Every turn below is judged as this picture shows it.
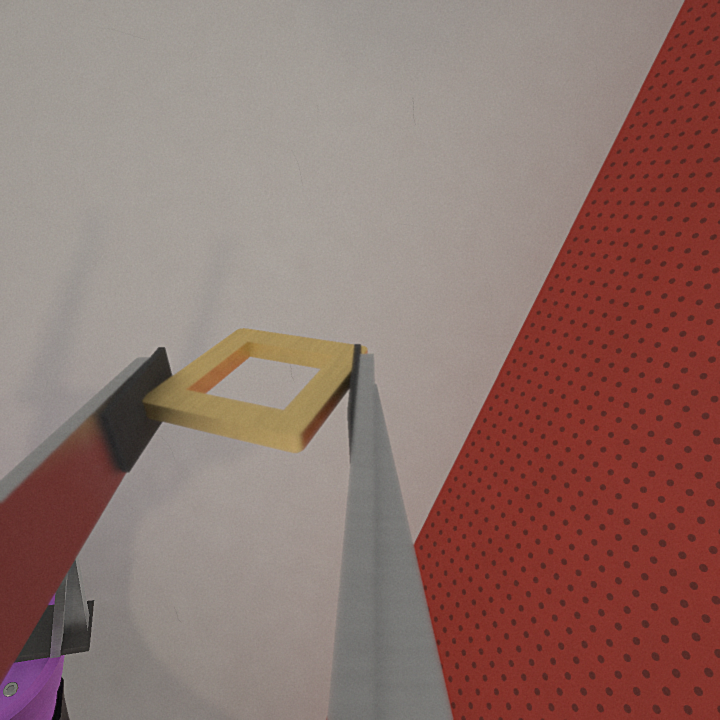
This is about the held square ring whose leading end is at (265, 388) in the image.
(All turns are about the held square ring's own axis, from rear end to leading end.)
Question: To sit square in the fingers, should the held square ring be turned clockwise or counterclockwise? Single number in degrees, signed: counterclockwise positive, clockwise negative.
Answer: 19
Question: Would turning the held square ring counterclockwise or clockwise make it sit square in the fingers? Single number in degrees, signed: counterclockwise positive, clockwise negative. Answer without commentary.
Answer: 19
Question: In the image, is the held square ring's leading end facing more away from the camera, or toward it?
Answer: away
